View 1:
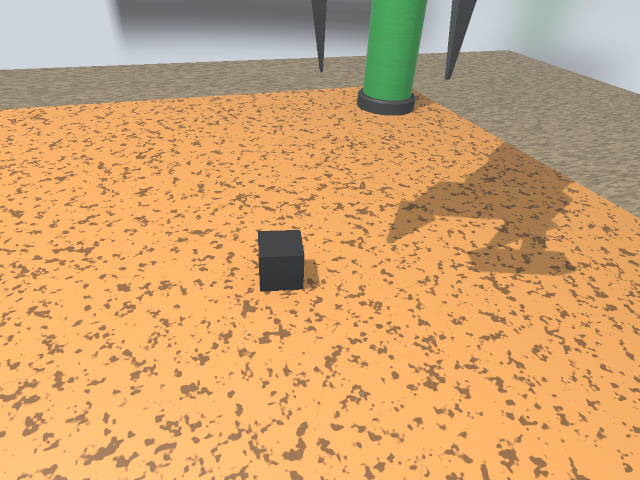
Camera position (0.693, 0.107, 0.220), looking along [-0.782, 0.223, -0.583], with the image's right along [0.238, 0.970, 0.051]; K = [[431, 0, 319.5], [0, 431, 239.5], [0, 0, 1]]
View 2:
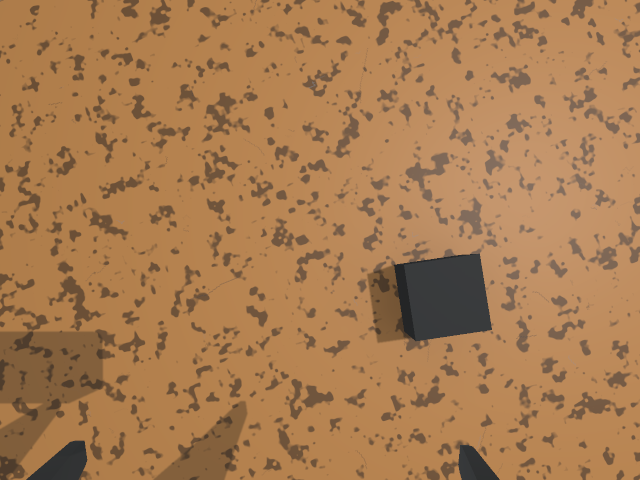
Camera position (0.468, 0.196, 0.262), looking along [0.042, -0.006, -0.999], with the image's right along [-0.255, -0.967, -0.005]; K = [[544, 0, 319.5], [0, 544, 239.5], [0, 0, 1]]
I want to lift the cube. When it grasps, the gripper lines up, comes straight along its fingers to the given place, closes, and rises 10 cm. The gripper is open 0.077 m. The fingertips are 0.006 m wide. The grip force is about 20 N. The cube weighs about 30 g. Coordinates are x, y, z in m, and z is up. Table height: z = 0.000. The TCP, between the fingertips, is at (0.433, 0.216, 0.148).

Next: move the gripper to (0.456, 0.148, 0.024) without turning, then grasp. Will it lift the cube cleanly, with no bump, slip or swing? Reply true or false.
true
